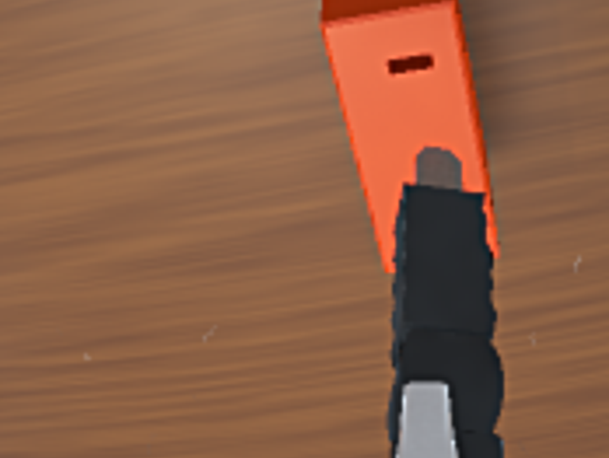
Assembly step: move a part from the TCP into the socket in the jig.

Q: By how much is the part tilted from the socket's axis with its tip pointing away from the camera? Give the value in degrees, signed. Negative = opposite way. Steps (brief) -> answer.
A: If it were straight, the part would be seen about 36° from end-on
It's seen about 35° from end-on
Its back end leans 36 - 35 = 1° toward the camera, so its tip points away from the camera
Answer: 1
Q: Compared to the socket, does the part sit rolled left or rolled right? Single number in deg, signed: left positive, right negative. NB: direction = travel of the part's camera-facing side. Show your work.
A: Across its tip, its midline runs from (425, 148) to (448, 151)
Matched to the socket, that would run from (425, 151) to (448, 148)
So it's rolled about 20° right
Answer: -20
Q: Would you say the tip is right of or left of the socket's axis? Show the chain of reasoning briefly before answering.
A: Tip at (436, 149), socket at (410, 64)
Gap along the axis ≈ 29.3 mm
Pushed straight in, it lands at (431, 62)
Its miss has a component of 20.5 px right
Scale that way ≈ 5.12 px/mm
Offset = 20.5 / 5.12 = 4.0 mm
Answer: Right
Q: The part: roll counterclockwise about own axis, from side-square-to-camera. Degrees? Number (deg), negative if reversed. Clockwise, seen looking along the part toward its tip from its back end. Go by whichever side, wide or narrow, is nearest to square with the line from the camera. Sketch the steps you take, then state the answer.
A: Across its tip, its midline runs from (425, 148) to (448, 151)
Square to the camera, that would run from (425, 150) to (448, 149)
So it's rolled about 12° clockwise
Answer: -12
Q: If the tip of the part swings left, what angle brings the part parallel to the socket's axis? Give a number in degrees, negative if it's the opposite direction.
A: 1
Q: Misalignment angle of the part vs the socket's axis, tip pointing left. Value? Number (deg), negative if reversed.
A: -1
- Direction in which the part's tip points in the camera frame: [0.00, -0.50, 0.87]
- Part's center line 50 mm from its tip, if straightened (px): (450, 366)
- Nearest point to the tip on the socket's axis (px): (413, 152)
